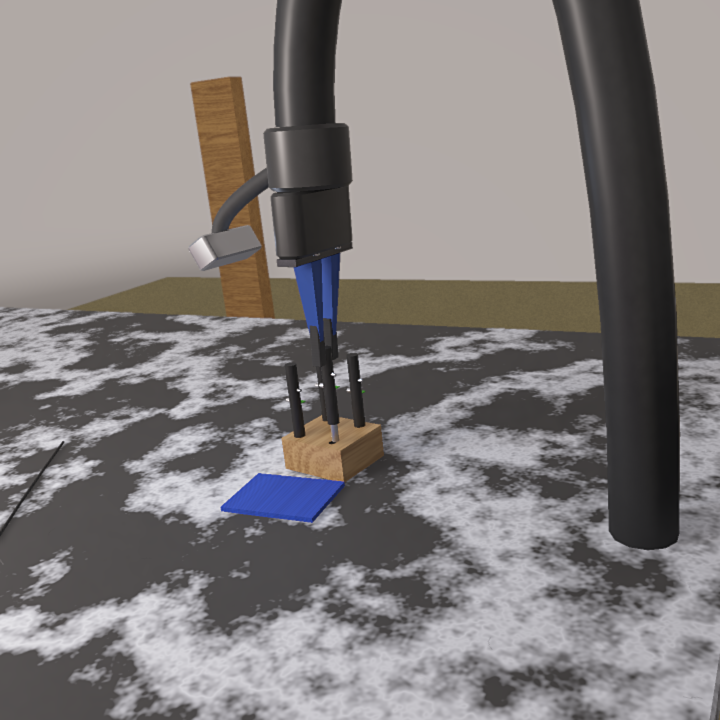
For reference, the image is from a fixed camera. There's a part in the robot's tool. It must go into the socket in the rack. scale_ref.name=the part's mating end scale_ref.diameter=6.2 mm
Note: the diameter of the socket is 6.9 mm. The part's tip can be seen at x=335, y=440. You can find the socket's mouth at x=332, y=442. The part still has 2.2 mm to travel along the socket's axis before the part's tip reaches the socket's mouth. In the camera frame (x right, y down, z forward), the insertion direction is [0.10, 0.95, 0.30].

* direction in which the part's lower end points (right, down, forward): [0.10, 0.95, 0.30]
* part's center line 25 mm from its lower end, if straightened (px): x=332, y=413
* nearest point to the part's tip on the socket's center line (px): x=332, y=440
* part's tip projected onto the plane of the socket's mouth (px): x=336, y=443

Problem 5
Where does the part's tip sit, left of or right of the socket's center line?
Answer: right

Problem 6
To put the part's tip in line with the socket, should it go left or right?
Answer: left
